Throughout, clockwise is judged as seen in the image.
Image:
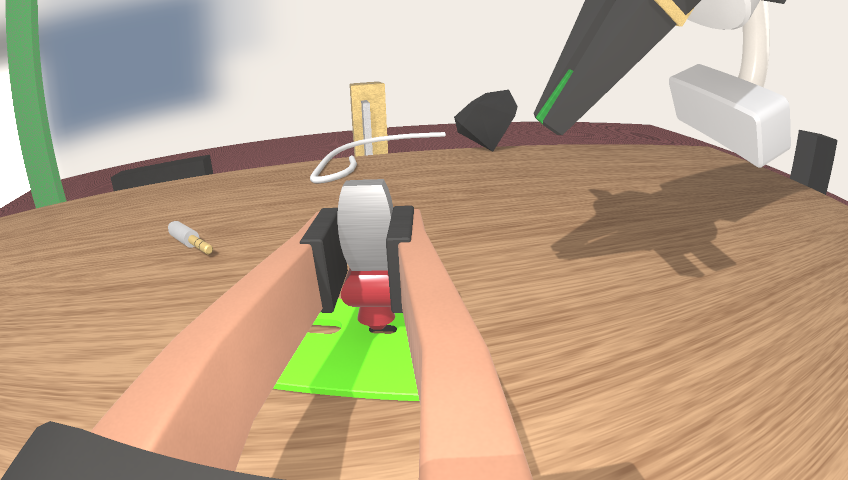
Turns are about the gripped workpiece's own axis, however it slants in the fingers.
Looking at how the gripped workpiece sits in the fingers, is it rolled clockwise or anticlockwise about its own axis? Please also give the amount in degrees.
0°

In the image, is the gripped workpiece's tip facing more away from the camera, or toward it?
away
